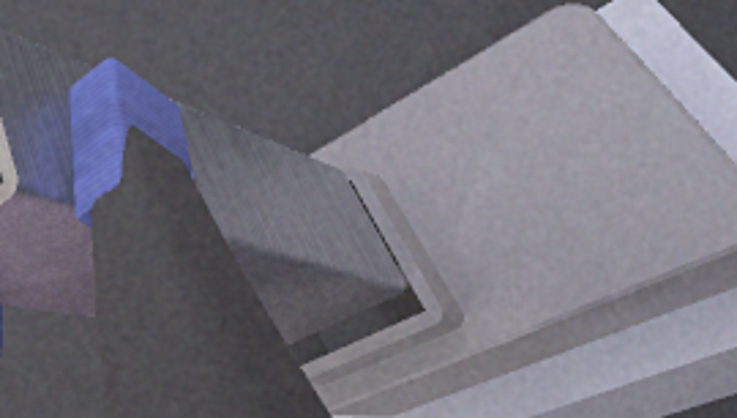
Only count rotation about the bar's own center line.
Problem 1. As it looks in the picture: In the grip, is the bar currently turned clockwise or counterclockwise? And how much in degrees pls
0 degrees
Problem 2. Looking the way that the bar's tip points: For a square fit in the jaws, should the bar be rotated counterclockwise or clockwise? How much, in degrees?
0 degrees
